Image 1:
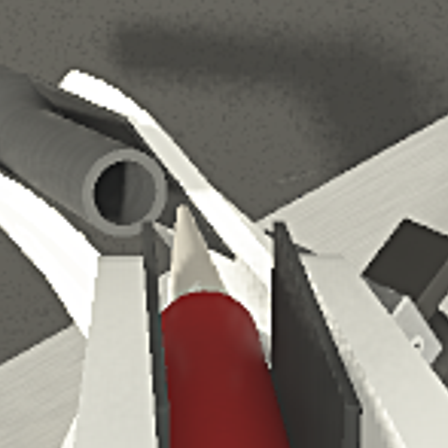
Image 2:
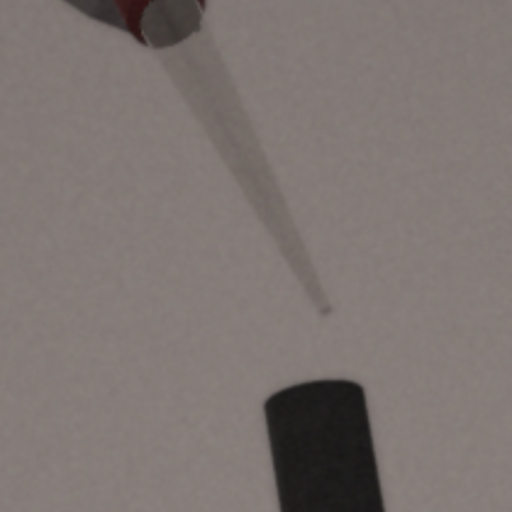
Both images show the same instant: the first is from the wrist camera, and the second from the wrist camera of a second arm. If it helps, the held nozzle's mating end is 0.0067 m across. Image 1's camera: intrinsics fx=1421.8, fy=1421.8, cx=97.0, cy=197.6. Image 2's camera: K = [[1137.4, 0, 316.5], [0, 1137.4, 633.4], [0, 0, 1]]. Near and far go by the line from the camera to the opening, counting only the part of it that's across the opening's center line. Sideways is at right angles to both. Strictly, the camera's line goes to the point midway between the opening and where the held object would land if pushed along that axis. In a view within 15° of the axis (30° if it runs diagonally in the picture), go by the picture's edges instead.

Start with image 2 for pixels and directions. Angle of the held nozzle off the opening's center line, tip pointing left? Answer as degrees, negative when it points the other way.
-16
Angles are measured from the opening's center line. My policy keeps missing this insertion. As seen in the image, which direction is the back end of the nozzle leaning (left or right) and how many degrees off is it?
Left, 16 degrees
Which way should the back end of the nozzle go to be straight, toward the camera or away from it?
Toward the camera, by 9°.
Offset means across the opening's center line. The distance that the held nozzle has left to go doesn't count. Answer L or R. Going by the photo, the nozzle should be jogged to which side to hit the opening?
L
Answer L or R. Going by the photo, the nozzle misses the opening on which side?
R
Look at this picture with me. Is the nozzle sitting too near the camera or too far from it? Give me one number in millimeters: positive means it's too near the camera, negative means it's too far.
+4 mm
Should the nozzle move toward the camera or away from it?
away
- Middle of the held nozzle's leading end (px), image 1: [183, 211]
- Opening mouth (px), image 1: [124, 193]
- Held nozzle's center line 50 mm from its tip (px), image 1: [213, 389]
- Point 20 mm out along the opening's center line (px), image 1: [188, 227]
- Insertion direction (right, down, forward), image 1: [-0.29, -0.17, 0.94]
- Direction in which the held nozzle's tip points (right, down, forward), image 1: [0.01, -0.26, 0.97]
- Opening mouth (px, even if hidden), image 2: [313, 398]
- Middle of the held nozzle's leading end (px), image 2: [326, 311]
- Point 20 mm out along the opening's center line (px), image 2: [282, 207]
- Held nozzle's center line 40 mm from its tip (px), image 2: [166, 11]
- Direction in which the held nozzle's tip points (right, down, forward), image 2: [0.41, 0.86, -0.29]
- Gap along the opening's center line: 7 mm
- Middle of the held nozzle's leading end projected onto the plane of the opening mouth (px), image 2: [338, 380]
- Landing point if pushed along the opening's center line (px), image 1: [162, 200]
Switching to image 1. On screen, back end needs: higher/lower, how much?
Higher, 13°
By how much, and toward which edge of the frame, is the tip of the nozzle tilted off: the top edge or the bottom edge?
13° toward the top edge
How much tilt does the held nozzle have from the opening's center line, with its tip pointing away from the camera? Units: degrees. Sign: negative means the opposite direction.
14
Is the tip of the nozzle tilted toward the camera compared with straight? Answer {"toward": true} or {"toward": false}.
{"toward": false}
